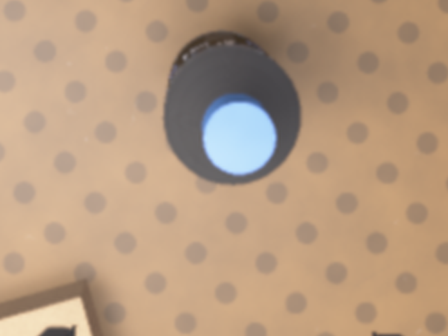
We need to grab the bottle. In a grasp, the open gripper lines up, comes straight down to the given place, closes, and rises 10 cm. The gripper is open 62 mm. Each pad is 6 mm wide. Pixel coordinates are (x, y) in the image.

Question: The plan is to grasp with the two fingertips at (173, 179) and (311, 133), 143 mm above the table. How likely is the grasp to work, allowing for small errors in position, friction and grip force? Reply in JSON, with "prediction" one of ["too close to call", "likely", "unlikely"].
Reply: {"prediction": "unlikely"}
